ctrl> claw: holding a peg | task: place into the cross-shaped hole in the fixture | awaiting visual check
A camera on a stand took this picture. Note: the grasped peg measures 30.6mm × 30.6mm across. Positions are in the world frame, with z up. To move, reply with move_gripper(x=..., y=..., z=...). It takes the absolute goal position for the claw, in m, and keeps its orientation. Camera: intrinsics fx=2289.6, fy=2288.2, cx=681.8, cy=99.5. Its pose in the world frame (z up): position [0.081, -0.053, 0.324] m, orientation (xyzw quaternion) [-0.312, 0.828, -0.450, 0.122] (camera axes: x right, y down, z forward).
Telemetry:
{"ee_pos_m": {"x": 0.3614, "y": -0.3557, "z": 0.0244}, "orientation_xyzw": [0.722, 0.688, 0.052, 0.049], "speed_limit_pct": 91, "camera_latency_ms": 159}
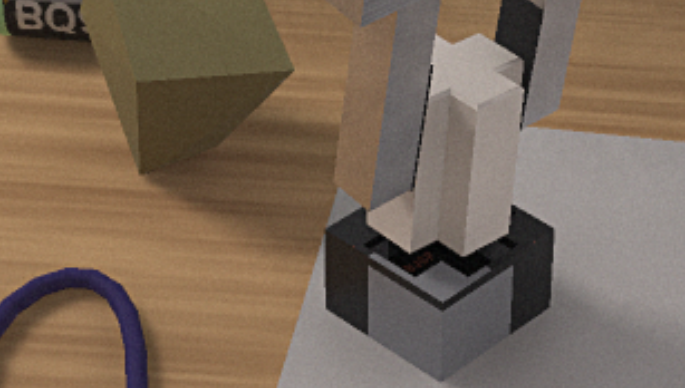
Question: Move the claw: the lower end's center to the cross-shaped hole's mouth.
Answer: move_gripper(x=0.3611, y=-0.3562, z=0.0207)
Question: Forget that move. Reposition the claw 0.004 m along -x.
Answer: move_gripper(x=0.3574, y=-0.3557, z=0.0244)
